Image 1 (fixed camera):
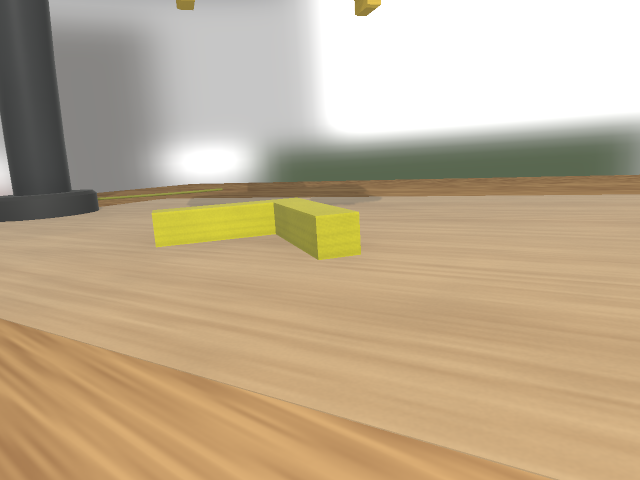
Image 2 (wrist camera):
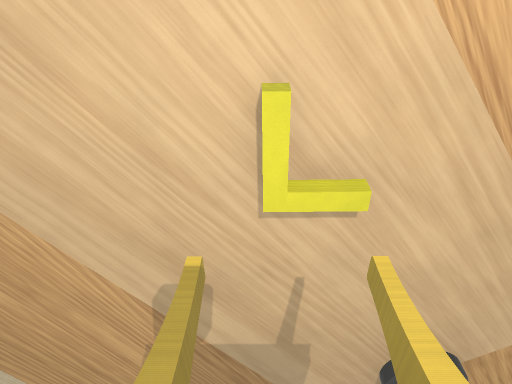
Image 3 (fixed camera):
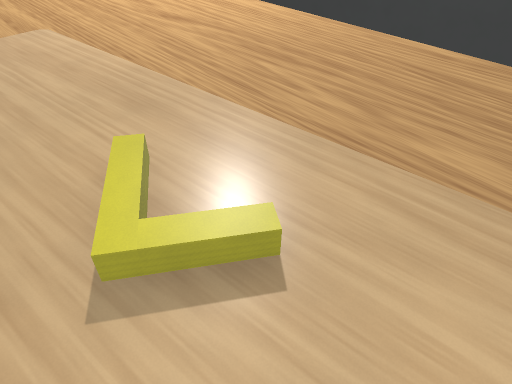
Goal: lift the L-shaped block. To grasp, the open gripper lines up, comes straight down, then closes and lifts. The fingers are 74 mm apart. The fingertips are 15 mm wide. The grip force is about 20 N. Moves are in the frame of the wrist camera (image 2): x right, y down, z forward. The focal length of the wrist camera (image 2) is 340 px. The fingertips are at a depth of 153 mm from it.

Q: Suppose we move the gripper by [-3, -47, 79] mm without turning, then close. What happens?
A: It's held firmly, and lifts cleanly.

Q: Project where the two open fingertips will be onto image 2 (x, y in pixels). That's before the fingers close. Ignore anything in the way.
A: [217, 171] and [326, 171]

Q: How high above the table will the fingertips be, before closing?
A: 9 mm
